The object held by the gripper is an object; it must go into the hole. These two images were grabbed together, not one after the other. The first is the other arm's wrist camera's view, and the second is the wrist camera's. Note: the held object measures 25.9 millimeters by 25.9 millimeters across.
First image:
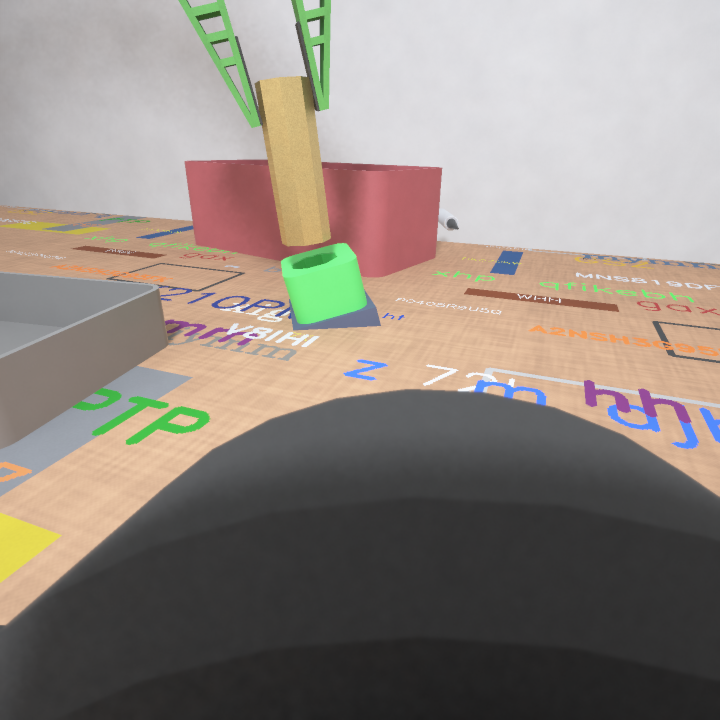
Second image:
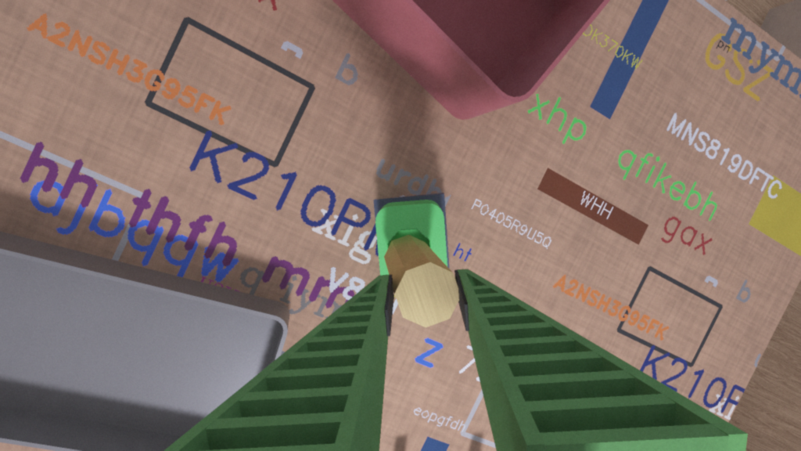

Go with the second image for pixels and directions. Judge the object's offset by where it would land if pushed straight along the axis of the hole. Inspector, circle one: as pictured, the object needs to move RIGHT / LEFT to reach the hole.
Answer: Right

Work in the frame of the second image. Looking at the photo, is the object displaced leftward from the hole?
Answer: Yes

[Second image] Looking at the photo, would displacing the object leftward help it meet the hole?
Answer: No

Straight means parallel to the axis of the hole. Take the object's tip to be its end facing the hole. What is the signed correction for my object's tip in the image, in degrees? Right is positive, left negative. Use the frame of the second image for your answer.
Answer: 7°

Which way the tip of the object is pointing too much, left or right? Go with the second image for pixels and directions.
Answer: It points too much to the left.

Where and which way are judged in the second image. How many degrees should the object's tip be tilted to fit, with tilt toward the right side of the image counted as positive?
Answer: 7°

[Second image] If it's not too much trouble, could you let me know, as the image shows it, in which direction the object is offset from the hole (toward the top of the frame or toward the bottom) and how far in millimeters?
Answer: Toward the bottom of the frame, 2 mm

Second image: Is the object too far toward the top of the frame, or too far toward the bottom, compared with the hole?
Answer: Too far toward the bottom

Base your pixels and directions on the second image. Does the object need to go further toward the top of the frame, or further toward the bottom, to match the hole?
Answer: Further toward the top
